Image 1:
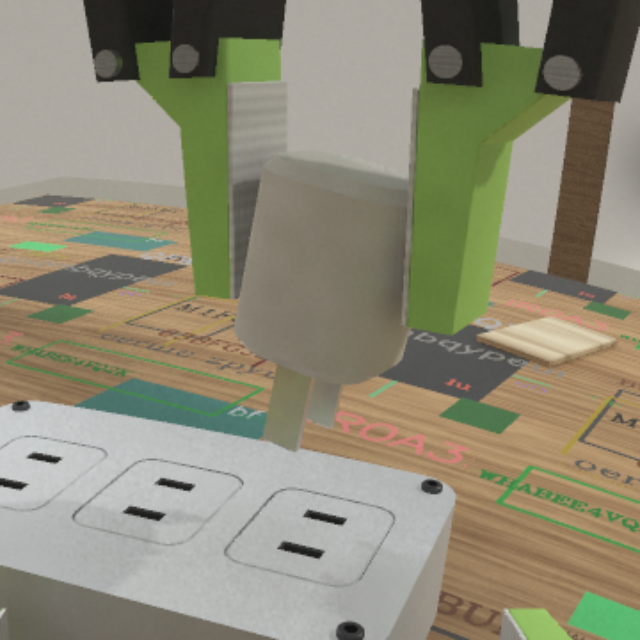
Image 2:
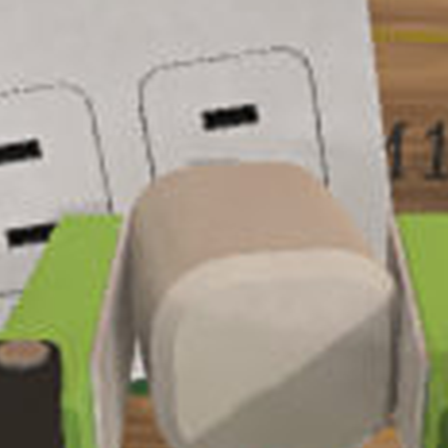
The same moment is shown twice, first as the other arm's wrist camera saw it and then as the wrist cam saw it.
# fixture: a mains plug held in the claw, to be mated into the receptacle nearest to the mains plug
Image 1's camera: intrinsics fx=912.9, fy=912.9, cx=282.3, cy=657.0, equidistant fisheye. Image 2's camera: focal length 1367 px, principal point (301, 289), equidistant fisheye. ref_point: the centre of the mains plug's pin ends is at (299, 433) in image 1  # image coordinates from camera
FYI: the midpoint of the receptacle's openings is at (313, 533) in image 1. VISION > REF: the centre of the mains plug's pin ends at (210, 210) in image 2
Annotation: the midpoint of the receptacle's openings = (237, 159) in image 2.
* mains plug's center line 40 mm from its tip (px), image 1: (348, 208)
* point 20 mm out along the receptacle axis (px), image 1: (320, 431)
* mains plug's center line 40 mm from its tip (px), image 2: (271, 344)
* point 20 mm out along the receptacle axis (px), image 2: (241, 212)
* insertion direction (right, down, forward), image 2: [-0.07, -0.42, 0.90]
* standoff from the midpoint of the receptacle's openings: 18.6 mm
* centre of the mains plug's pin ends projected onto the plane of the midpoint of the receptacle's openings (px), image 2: (208, 161)
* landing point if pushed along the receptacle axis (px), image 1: (293, 527)

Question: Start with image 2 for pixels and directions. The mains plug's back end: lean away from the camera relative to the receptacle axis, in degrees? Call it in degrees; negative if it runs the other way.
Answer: -1

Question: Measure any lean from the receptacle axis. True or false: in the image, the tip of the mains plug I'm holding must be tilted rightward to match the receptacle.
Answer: True

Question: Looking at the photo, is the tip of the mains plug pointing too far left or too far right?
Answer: It's pointing too far left.

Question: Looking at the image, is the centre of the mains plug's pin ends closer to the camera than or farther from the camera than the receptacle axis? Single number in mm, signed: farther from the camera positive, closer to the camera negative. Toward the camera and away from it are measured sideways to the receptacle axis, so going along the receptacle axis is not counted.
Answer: +0.1

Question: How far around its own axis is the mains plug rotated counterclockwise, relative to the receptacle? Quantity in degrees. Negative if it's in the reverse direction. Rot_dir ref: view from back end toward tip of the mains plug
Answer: -8

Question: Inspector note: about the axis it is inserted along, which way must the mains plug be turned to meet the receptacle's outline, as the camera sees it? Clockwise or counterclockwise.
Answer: counterclockwise

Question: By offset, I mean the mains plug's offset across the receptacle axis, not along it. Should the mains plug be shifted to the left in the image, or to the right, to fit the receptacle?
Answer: It should be shifted to the right.

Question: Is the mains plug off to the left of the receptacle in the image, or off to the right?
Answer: It's off to the left.
